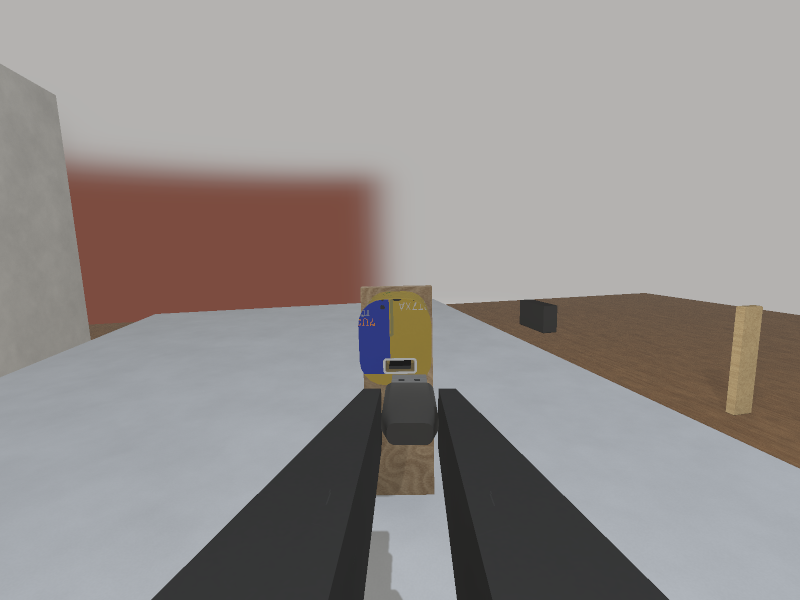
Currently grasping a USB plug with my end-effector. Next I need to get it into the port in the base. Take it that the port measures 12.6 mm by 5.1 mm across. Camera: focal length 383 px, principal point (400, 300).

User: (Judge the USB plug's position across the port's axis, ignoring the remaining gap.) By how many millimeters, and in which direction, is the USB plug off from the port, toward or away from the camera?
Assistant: 4.2 mm toward the camera
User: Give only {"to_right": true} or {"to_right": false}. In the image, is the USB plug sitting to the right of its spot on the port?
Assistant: {"to_right": true}
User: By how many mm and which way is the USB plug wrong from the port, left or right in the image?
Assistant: 3.8 mm right
